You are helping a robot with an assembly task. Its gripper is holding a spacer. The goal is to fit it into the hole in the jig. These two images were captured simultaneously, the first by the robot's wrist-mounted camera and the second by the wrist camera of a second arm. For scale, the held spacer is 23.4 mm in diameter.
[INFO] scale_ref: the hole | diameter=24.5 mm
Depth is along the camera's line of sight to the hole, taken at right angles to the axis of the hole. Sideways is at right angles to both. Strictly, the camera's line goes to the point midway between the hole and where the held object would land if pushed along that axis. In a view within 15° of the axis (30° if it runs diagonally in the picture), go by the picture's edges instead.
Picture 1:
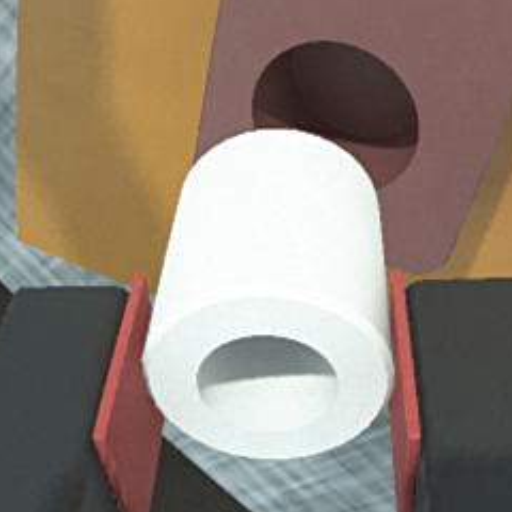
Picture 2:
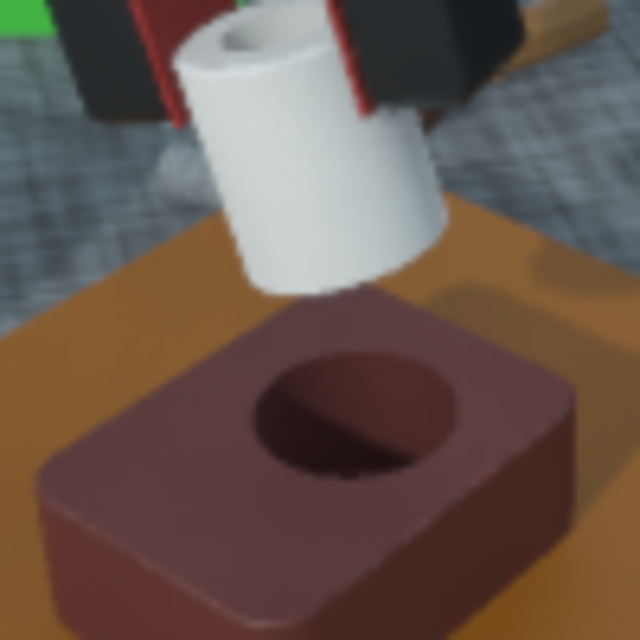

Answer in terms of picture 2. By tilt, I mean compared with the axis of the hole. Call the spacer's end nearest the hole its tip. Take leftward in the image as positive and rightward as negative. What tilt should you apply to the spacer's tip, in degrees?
13°
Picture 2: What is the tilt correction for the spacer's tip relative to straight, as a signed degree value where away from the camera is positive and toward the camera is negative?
+9°
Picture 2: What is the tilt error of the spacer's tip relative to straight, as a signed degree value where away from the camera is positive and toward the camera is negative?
-9°
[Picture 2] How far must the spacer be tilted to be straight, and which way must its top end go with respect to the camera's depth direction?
9 degrees, top end toward the camera
